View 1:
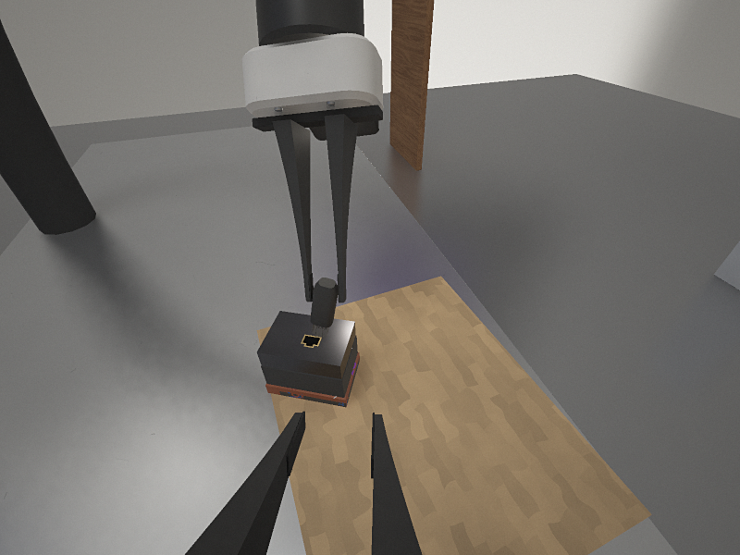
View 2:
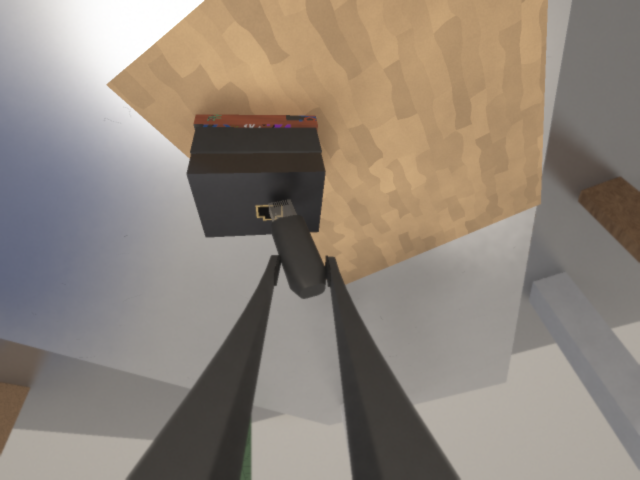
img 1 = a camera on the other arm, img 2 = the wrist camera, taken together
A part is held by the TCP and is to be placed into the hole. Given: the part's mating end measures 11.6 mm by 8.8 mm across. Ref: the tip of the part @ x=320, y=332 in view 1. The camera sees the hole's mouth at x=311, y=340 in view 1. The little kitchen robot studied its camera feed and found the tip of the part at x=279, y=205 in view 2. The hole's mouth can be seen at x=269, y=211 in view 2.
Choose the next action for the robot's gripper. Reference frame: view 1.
Swing the part's tail end 11° left and 5° to the far side, pivoting on its tip. Shift the part 7.8 mm left and 3.6 mm to the near side. Then guide it straight in.
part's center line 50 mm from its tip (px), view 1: x=326, y=287
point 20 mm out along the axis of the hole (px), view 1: x=308, y=322
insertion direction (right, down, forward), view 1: [0.02, 0.76, 0.64]
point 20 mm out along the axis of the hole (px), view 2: x=270, y=238
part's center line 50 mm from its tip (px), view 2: x=309, y=282
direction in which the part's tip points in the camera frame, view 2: [-0.33, -0.73, 0.60]
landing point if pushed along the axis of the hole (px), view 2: x=279, y=201
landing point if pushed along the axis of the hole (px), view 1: x=320, y=334
